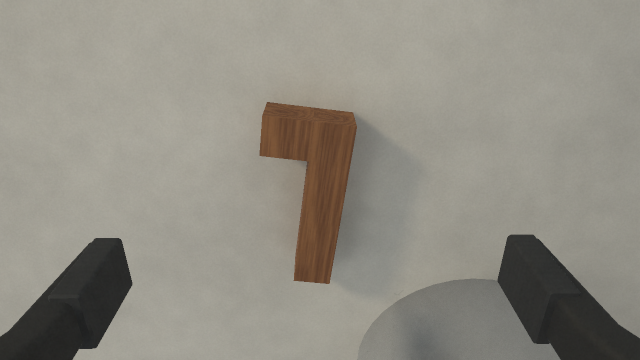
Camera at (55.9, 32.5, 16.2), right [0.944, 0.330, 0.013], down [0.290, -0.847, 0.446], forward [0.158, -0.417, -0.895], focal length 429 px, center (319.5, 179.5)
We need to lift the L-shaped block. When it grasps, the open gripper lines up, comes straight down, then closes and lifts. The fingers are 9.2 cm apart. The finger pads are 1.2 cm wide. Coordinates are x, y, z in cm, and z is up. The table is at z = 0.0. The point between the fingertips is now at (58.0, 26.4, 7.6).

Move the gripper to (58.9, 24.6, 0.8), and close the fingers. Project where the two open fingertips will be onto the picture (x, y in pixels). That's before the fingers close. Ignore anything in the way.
(207, 198) and (432, 197)

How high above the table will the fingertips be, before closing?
0.8 cm

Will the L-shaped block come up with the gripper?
Yes.

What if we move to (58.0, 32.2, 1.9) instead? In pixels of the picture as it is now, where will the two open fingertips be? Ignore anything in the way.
(227, 2) and (524, 1)
